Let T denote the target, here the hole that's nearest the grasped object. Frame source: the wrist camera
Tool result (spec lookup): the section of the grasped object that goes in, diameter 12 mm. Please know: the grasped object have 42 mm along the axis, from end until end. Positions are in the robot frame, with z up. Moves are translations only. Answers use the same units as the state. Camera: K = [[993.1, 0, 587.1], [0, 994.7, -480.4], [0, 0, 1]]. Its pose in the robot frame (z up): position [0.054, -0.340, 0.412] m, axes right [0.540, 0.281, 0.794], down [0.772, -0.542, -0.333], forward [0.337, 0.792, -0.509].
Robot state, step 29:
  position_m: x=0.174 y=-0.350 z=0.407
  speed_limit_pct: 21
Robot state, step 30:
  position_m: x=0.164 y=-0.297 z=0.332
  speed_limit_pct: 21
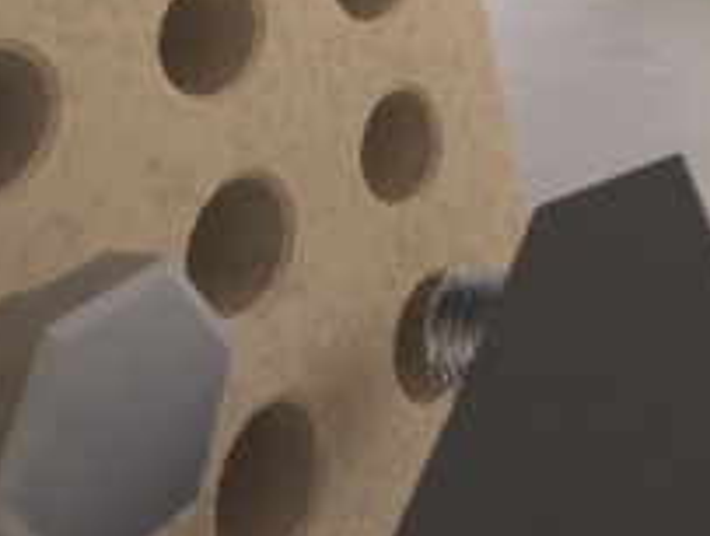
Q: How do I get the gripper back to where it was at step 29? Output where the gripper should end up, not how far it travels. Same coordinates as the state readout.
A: x=0.174 y=-0.350 z=0.407
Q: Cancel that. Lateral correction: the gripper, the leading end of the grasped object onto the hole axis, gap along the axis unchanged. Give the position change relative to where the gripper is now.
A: x=0.004 y=0.000 z=0.000
